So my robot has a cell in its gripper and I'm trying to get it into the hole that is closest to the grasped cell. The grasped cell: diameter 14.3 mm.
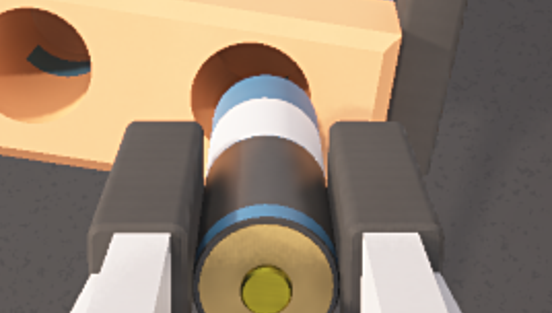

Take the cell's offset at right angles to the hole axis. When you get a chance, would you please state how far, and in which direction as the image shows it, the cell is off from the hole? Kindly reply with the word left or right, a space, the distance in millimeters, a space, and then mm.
right 2.5 mm
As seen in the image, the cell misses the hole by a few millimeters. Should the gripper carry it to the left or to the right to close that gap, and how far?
To the left, 2.5 mm
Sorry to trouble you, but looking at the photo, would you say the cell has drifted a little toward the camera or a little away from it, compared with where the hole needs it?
away
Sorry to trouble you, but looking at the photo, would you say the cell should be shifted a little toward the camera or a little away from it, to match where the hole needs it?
toward
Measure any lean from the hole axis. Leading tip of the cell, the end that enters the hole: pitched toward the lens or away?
Away
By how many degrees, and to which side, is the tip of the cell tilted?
2.5° to the left
